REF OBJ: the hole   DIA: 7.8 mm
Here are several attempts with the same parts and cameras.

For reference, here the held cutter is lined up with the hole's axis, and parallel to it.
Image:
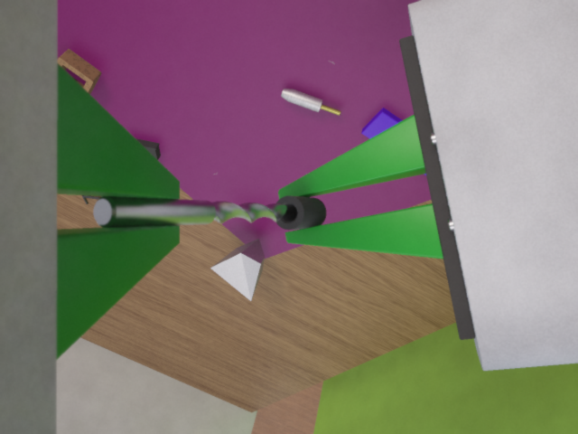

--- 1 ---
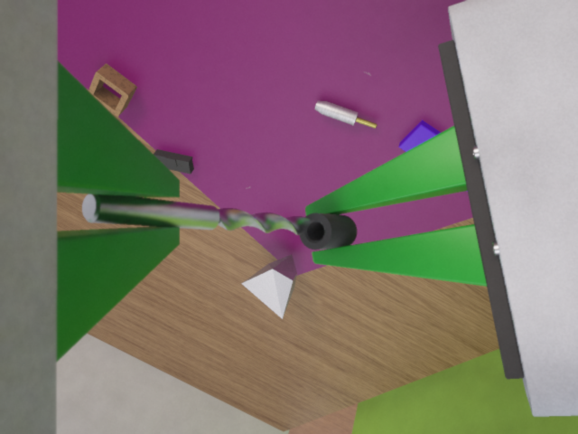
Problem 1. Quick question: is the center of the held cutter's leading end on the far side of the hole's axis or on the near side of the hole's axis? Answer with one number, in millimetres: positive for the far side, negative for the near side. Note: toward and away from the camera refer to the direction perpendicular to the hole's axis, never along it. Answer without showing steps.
4
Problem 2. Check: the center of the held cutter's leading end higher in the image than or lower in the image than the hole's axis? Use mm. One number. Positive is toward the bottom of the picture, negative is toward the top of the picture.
-2

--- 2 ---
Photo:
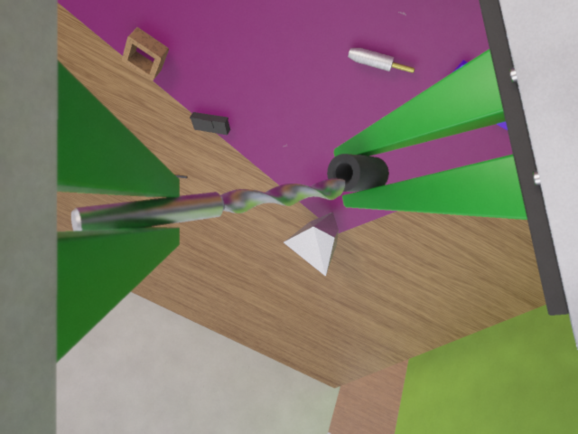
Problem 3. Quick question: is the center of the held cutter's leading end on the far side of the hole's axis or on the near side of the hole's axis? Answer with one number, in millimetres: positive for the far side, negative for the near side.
-4
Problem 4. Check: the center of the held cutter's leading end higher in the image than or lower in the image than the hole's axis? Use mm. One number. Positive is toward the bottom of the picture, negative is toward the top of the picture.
6
